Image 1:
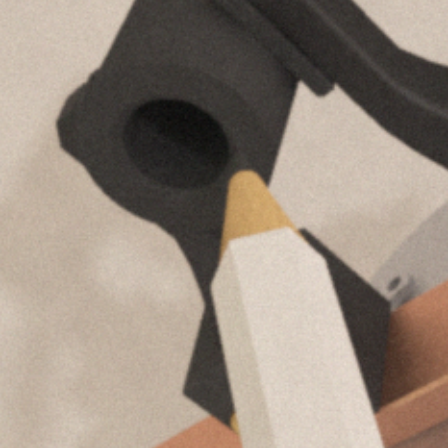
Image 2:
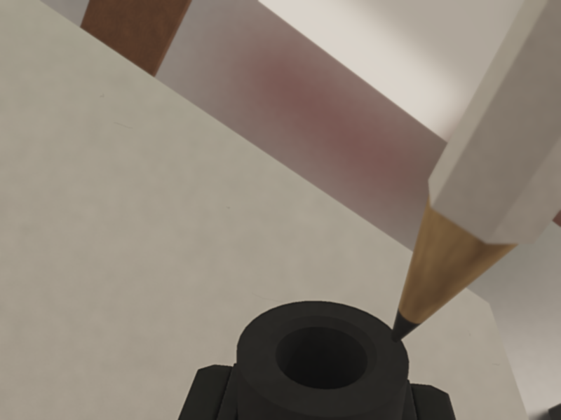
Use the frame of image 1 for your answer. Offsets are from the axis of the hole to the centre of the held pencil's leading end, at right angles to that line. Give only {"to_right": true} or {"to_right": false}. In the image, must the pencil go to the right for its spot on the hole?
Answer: {"to_right": false}
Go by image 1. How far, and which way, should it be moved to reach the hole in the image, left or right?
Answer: 5.6 mm left
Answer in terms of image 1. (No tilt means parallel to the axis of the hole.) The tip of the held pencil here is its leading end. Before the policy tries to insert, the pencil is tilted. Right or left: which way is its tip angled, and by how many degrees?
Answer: Left, 17.3 degrees
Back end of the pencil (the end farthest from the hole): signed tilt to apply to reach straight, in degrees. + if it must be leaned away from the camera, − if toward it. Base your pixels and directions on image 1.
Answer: 8.8°
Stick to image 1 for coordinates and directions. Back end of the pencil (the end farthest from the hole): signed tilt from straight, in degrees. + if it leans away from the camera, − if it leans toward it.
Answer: -8.8°
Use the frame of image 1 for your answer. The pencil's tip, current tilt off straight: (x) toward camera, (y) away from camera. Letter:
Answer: y
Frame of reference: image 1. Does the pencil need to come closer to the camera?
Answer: No.
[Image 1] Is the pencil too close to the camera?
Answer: Yes.
